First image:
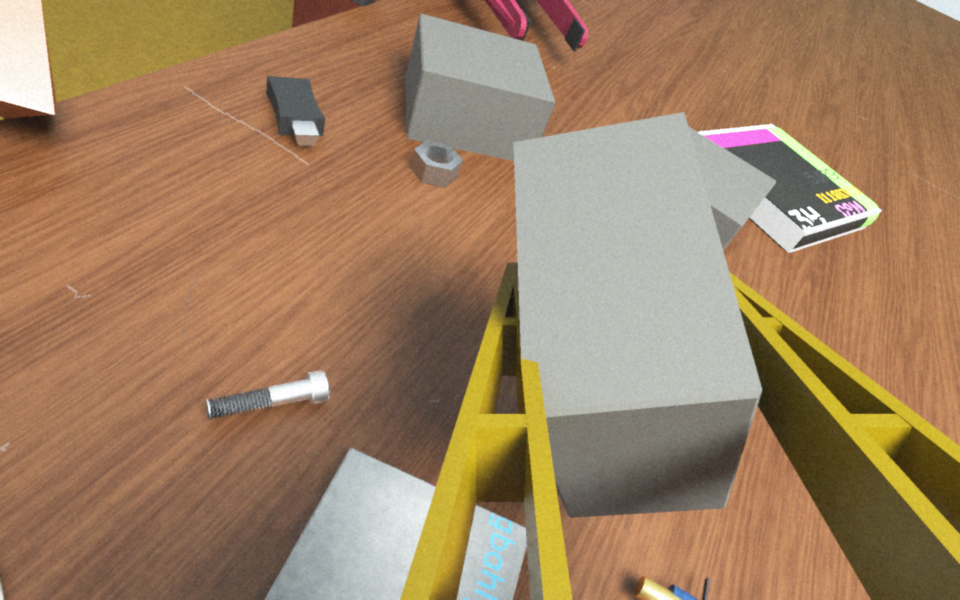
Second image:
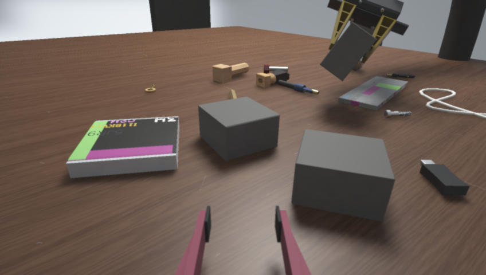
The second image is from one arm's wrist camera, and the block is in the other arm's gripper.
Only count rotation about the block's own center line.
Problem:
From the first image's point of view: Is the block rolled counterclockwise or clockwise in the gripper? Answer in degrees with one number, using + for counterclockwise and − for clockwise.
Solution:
+13

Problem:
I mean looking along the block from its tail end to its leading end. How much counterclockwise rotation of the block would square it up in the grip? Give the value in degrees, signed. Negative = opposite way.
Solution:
-13

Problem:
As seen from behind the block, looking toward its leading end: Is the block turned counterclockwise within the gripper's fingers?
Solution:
yes

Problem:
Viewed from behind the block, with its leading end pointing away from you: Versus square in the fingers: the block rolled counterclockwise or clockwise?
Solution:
counterclockwise
